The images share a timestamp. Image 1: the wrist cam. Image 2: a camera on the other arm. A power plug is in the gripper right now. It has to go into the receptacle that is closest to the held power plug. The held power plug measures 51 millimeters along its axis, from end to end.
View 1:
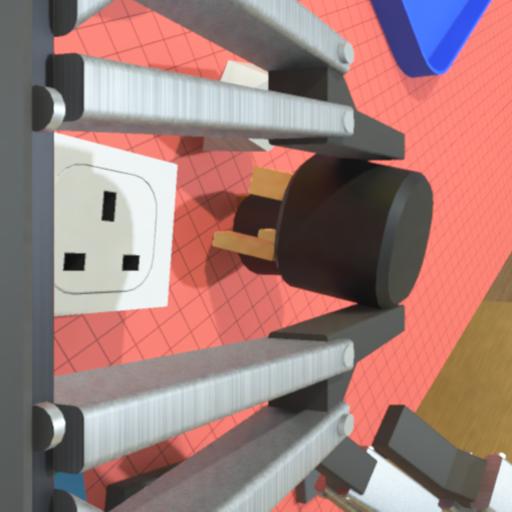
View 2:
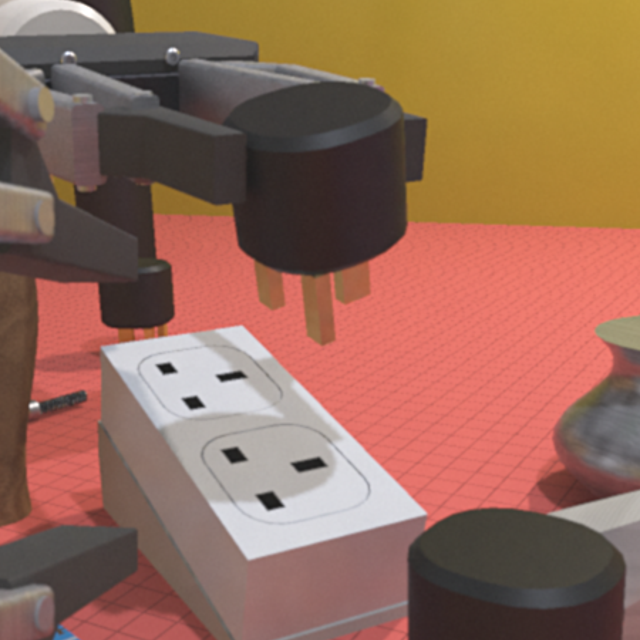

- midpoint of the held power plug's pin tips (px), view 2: (328,308)
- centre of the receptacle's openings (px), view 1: (107,230)
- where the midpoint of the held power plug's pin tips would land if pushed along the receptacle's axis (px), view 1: (108,203)
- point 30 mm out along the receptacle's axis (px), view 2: (293,370)
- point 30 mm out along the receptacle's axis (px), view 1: (197,232)
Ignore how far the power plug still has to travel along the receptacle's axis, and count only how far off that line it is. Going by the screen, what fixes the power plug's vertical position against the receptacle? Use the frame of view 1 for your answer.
Bring it lower
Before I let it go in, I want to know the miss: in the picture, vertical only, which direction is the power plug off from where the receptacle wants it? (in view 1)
Up
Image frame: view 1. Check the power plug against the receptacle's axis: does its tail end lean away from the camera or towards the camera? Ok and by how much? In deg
1° towards
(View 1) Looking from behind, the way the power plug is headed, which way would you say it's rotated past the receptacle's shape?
Counterclockwise.
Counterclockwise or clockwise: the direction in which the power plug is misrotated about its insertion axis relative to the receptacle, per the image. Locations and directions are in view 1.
counterclockwise
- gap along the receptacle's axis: 46.0 mm
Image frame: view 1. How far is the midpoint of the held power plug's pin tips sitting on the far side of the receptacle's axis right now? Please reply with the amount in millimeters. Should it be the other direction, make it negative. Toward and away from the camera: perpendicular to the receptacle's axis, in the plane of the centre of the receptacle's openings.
0.4
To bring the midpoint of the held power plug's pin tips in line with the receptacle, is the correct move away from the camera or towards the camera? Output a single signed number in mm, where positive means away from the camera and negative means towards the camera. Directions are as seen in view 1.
-0.4
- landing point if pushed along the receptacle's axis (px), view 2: (311,463)
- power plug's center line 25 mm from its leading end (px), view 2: (319,215)
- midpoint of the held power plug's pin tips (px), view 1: (248,204)
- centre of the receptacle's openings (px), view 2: (284,470)
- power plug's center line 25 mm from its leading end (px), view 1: (327,222)
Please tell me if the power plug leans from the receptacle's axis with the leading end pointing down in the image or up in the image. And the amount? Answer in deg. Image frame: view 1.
11° up
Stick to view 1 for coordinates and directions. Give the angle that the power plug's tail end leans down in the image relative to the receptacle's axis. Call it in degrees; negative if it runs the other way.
11
